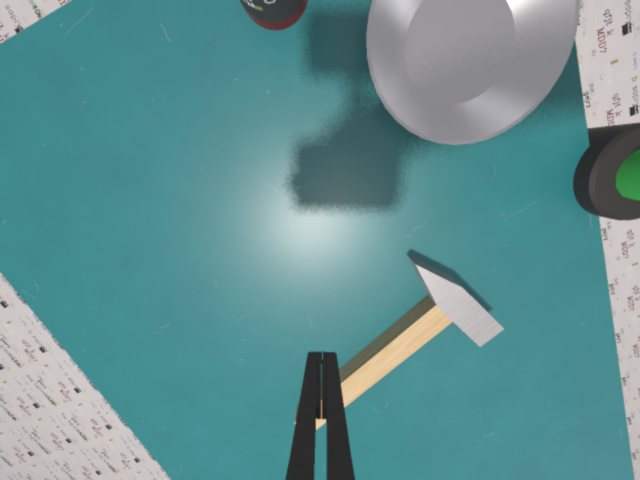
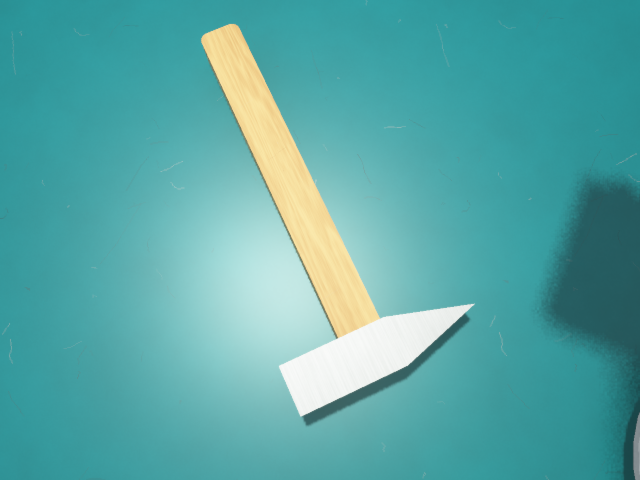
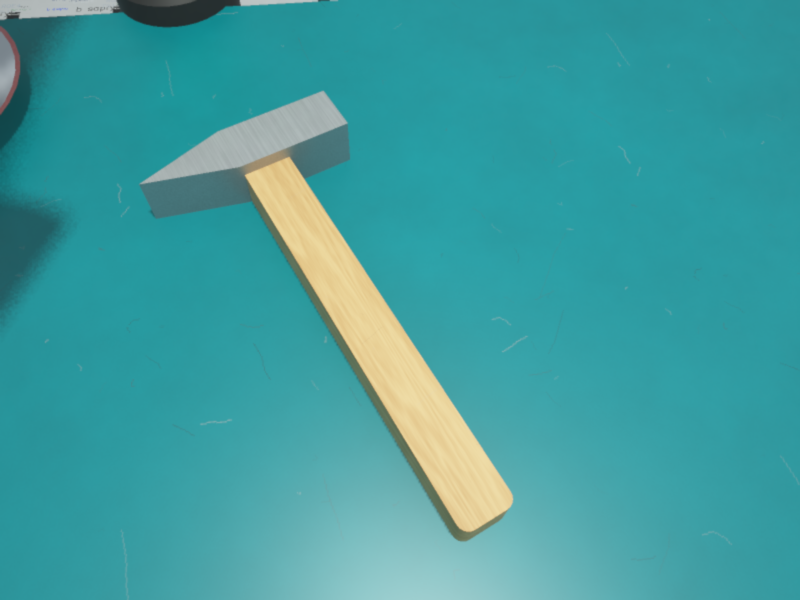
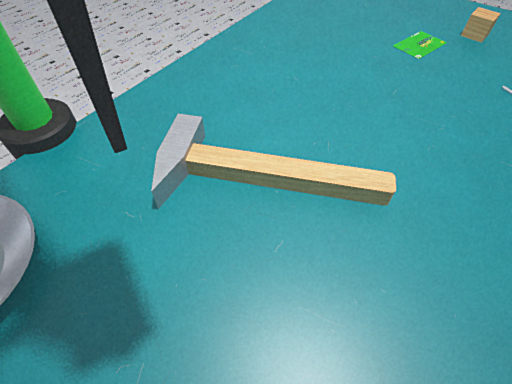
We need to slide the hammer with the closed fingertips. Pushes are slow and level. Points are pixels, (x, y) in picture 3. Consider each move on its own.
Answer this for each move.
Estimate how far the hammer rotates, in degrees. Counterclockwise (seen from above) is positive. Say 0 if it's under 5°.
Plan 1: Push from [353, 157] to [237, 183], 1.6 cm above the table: -22
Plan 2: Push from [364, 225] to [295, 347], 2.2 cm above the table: -24
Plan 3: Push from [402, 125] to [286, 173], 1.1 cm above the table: 0
